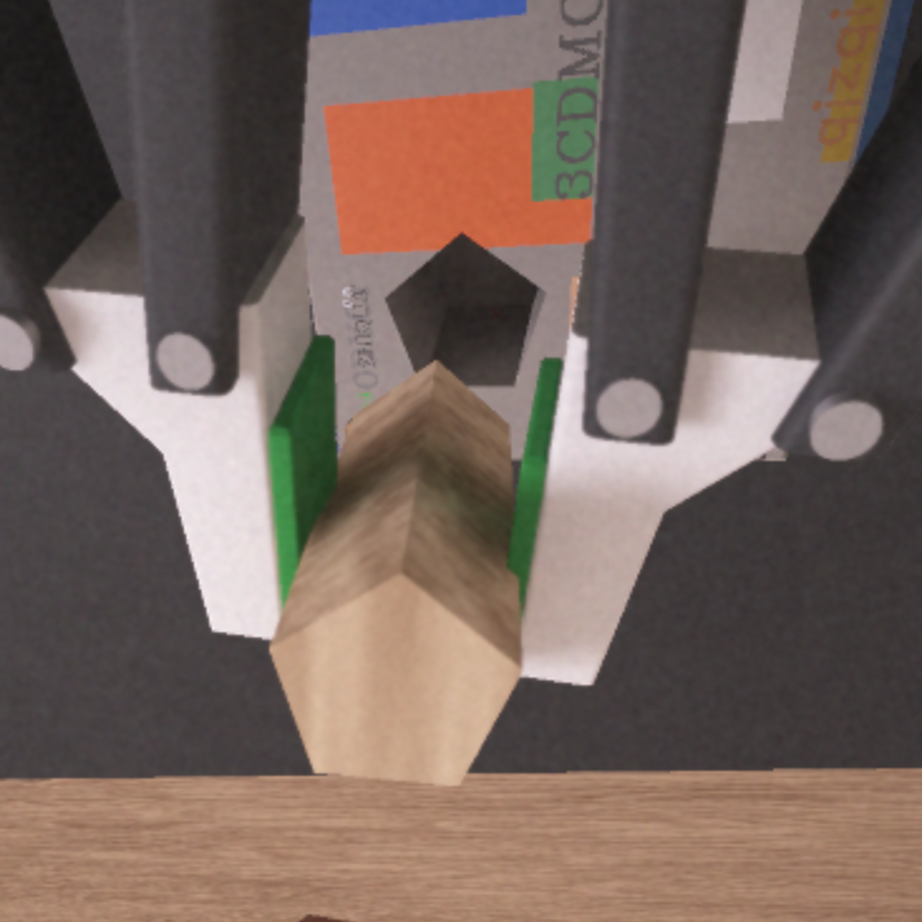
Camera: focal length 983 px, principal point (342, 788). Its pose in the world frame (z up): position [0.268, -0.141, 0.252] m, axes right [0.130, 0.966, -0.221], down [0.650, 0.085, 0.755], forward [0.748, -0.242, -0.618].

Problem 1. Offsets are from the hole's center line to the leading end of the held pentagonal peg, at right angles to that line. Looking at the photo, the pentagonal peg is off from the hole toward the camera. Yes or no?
No
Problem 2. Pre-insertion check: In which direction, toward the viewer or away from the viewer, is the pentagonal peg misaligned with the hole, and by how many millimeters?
Away from the viewer, 2.9 mm
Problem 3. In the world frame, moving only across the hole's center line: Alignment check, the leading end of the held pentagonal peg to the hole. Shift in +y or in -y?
+y
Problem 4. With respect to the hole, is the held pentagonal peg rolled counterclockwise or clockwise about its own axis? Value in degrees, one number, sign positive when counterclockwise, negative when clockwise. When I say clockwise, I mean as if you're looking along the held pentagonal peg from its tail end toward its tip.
-7.1
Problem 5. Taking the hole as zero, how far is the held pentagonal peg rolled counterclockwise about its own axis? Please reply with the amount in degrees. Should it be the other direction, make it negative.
-7.1
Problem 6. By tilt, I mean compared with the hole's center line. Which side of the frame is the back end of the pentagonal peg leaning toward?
Right
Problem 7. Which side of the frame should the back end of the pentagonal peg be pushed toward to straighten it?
Left
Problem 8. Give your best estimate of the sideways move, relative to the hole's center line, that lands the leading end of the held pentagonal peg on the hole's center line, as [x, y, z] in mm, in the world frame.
[-2.9, 0.6, 0.0]
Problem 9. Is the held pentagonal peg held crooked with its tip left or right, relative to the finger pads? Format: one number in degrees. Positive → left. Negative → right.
5.6
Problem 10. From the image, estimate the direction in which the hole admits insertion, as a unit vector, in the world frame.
[0.00, 0.00, -1.00]
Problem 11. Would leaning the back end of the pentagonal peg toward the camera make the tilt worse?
Yes
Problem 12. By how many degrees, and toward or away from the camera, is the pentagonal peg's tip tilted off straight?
14.5 degrees, away from the camera.
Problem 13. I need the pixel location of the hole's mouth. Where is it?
(464, 322)
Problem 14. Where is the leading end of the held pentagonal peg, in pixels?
(429, 445)
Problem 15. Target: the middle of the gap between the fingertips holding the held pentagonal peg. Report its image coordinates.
(410, 603)
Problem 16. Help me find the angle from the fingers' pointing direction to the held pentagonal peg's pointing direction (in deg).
75.0°
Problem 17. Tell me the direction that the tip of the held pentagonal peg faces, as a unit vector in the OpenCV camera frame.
[0.12, -0.60, 0.79]
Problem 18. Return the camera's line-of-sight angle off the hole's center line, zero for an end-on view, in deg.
25.8°
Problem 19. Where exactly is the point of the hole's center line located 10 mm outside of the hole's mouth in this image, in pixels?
(454, 355)
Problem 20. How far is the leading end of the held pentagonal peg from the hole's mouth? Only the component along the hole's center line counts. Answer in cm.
2.85 cm
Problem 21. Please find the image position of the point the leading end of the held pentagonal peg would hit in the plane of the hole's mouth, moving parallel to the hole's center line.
(461, 341)
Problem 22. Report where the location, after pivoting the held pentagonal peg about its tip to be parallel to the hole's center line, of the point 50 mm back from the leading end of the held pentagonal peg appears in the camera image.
(345, 716)
